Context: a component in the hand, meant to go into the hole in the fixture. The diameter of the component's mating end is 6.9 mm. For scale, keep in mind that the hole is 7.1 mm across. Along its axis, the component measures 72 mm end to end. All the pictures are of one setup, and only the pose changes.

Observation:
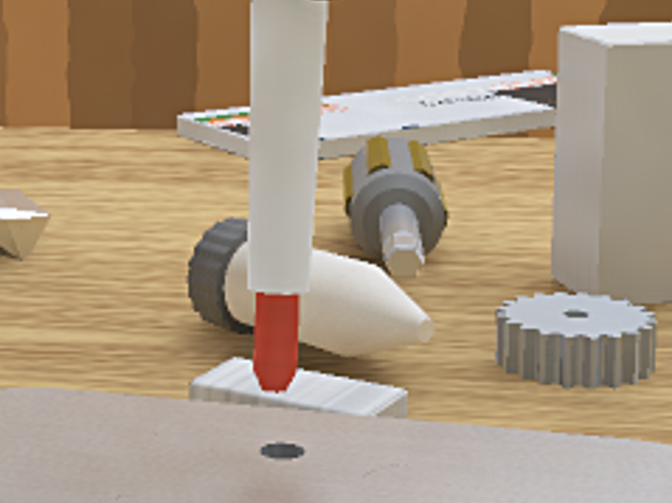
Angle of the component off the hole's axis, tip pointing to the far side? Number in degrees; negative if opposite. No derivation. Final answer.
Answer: -7

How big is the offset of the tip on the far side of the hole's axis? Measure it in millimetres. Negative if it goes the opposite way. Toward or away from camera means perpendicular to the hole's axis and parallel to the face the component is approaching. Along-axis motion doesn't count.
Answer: 1.6

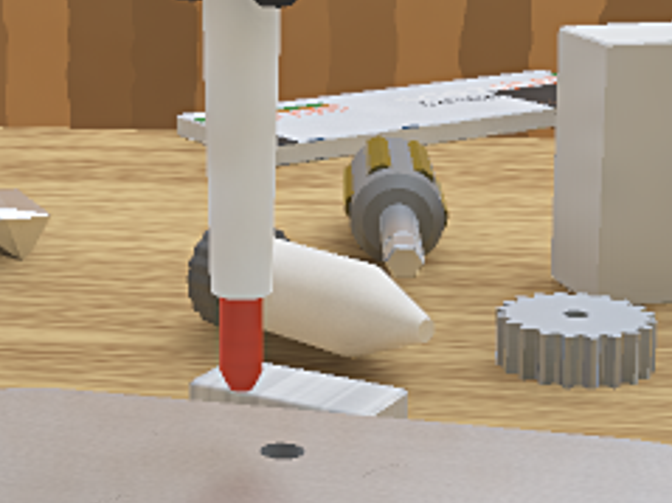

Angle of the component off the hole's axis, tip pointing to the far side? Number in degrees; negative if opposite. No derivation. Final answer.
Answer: 0

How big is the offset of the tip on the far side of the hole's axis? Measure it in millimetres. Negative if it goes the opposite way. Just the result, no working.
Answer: 4.3

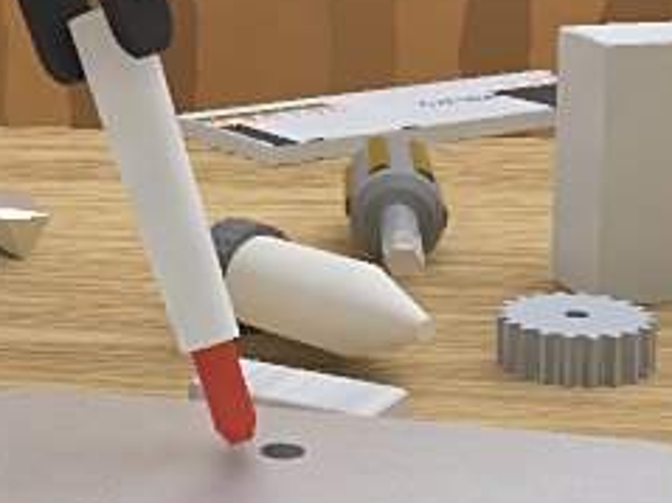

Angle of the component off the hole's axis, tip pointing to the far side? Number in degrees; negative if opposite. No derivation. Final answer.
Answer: -13

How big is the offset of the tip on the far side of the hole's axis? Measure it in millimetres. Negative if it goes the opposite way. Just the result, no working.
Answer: 0.1

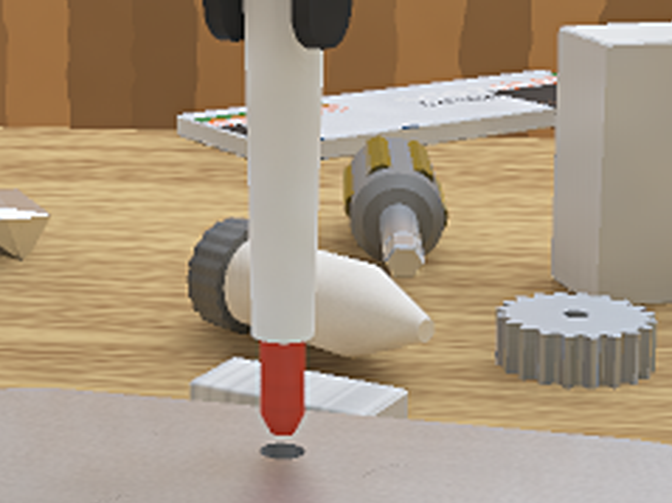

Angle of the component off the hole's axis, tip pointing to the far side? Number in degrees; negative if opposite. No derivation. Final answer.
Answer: 0

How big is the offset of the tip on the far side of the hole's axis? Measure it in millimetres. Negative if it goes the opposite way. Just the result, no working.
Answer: 0.0

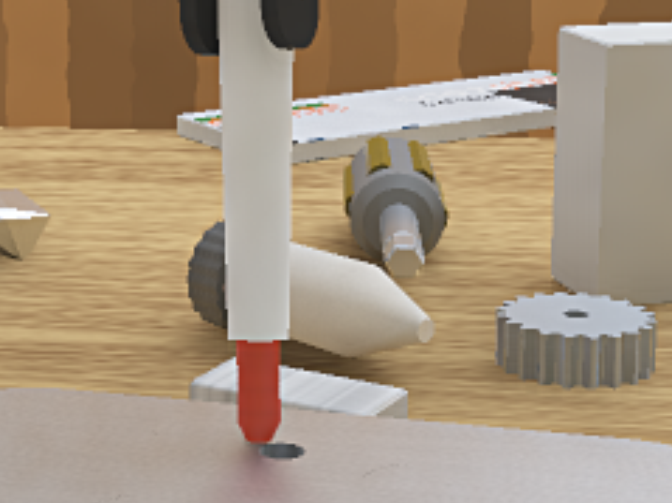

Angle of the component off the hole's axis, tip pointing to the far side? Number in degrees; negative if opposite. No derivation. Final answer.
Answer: -16

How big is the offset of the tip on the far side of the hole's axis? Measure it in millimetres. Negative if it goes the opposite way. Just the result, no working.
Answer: 2.4

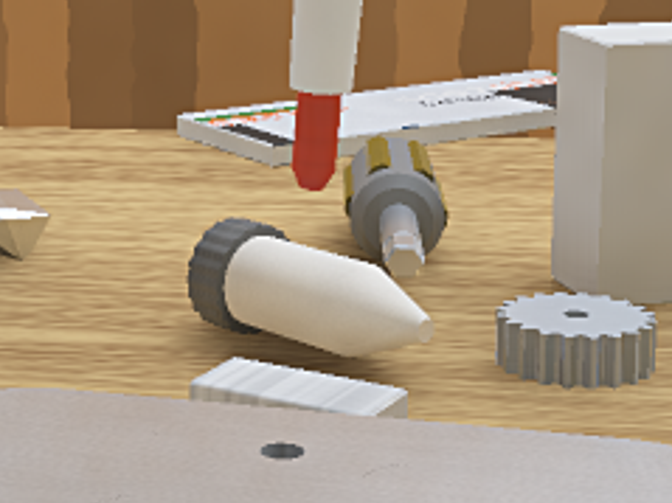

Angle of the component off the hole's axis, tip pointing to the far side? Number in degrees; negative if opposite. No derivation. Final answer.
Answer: 2

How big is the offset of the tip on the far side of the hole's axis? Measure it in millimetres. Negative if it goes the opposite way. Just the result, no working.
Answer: 6.3
